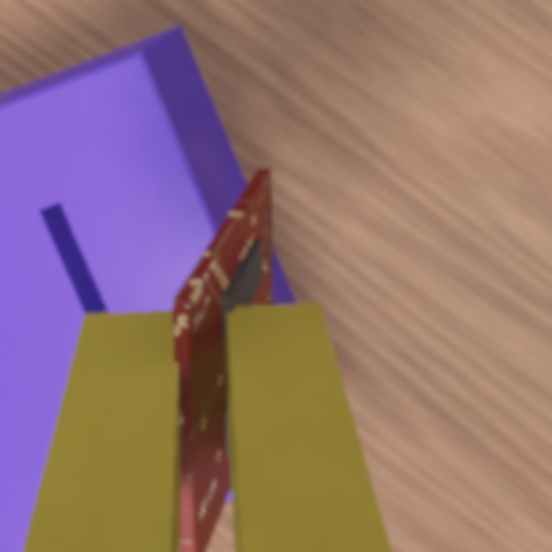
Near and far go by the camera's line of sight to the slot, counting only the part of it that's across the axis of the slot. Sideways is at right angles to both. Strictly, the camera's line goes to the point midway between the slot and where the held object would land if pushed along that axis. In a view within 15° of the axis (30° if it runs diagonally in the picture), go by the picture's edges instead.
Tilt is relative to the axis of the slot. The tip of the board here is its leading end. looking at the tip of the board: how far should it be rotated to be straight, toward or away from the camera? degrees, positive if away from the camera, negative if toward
+2°
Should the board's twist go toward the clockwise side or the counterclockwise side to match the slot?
counterclockwise
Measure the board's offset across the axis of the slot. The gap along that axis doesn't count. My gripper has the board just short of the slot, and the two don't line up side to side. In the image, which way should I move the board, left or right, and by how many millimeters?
Left, 17 mm
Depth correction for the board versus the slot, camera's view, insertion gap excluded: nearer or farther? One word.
farther
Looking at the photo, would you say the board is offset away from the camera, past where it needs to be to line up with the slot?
No
